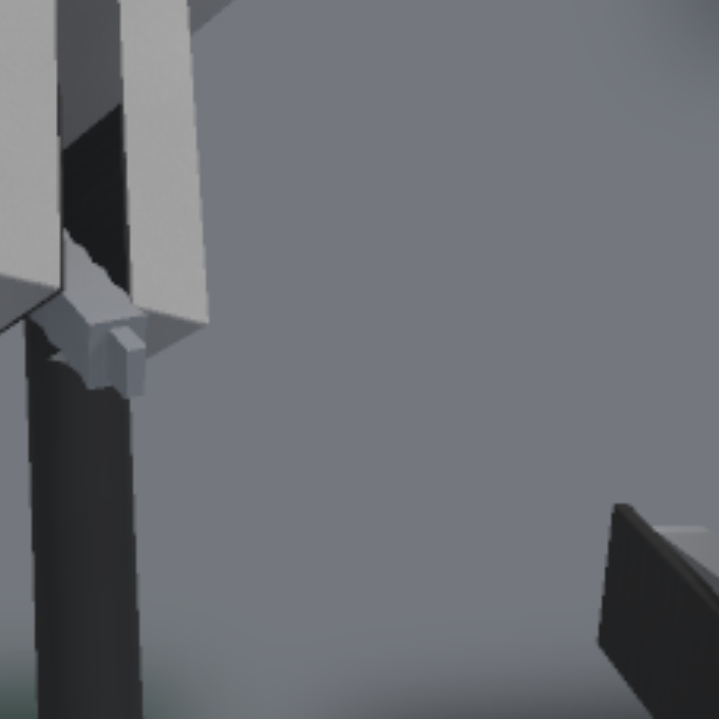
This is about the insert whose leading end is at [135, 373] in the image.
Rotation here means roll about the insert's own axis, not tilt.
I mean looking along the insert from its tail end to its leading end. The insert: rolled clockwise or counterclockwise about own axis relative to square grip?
clockwise

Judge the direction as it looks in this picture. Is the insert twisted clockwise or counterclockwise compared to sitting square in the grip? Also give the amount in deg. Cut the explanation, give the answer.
23.4° counterclockwise

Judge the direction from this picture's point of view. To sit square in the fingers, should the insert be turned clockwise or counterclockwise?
clockwise
